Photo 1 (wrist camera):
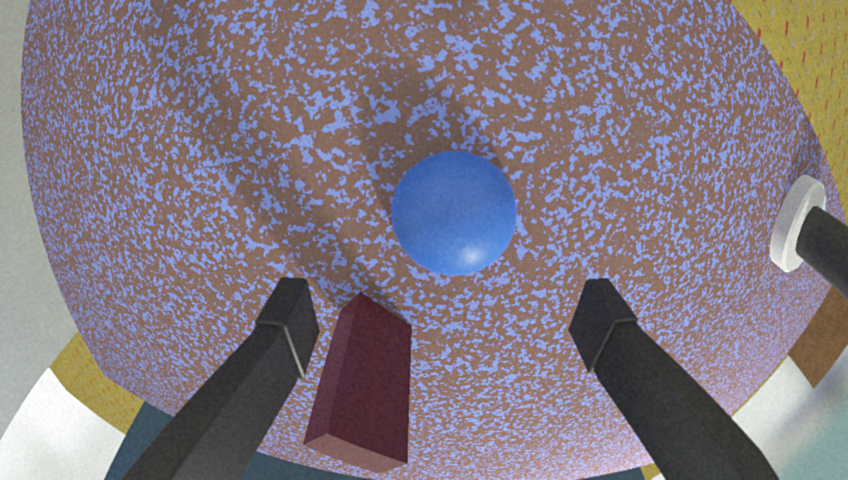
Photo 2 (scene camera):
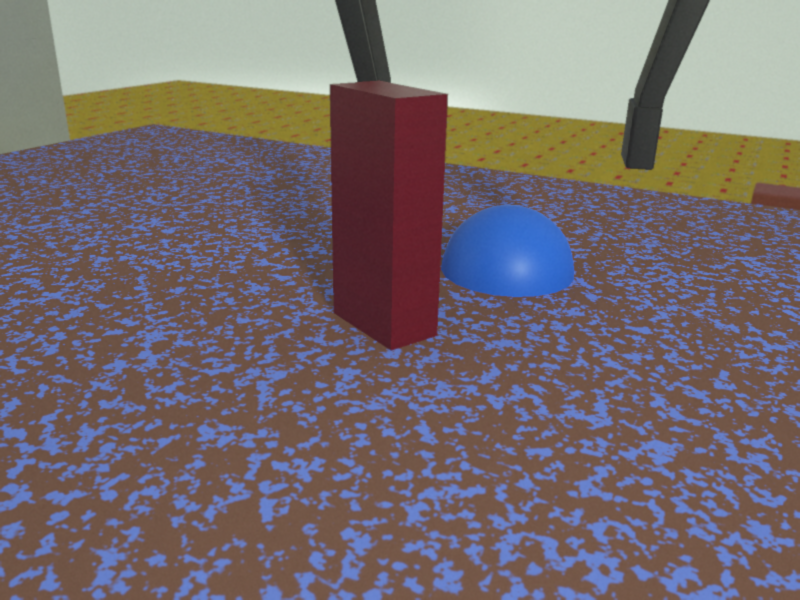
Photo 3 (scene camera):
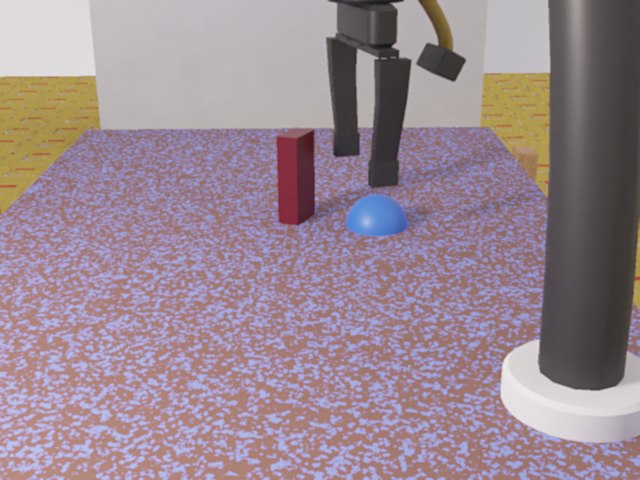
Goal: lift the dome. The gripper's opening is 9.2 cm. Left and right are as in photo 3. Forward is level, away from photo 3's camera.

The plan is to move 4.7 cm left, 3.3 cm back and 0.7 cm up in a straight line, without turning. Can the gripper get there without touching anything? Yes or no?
No
